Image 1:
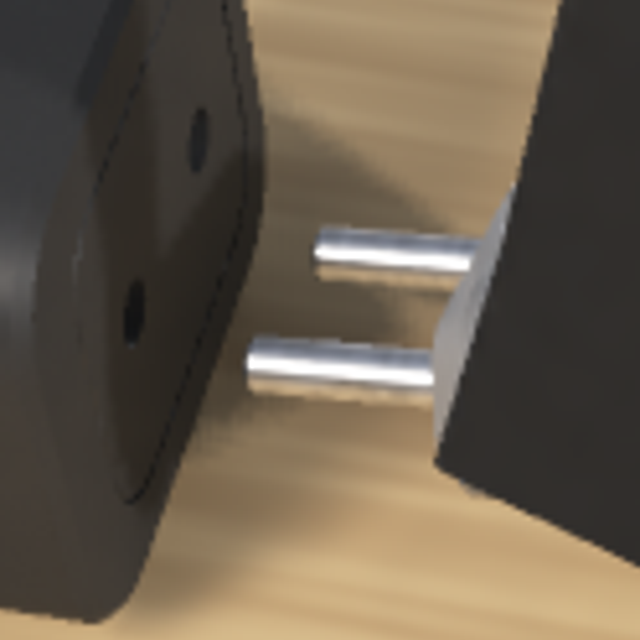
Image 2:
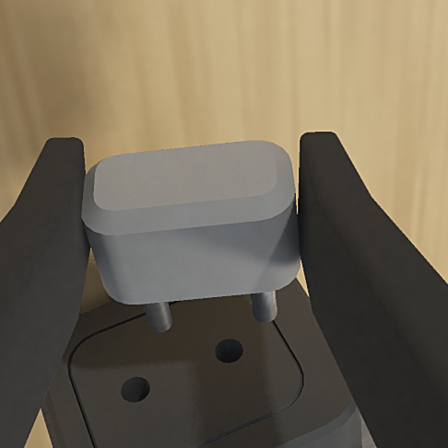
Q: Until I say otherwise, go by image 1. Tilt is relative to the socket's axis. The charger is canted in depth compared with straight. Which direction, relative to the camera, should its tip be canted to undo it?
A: Toward the camera
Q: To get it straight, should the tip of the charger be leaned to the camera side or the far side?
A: Lean it 2° to the camera side.
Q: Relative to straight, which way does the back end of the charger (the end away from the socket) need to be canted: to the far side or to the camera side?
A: Far side
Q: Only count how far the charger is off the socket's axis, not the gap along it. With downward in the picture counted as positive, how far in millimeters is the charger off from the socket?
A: +5.0 mm
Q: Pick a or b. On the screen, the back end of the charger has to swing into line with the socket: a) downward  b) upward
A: a
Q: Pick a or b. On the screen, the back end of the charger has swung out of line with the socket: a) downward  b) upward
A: b
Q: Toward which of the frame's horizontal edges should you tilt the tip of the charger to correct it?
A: Toward the top edge
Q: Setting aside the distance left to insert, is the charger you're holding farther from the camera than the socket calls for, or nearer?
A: Nearer
